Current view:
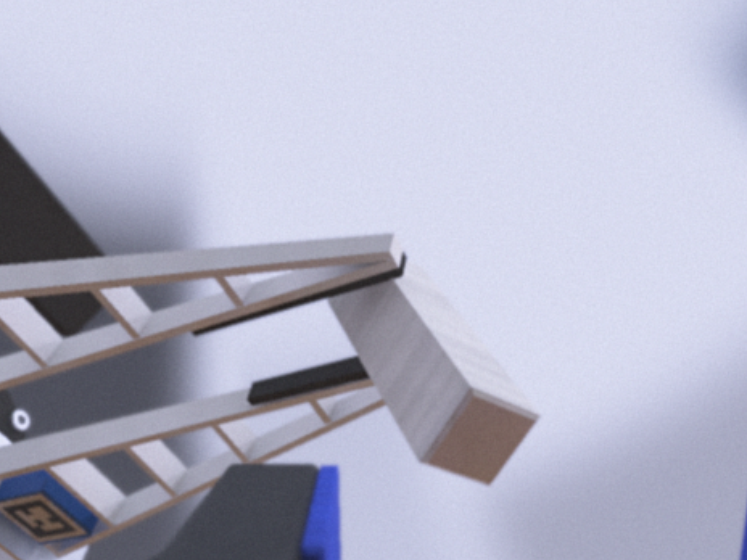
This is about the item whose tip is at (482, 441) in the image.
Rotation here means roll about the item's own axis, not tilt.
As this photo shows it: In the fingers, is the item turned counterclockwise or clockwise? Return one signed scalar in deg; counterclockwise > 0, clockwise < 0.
30
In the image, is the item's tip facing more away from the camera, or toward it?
Toward
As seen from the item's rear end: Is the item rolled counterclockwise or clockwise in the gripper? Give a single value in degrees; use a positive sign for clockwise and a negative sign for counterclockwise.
30
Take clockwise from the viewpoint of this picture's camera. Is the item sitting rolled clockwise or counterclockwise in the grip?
Counterclockwise
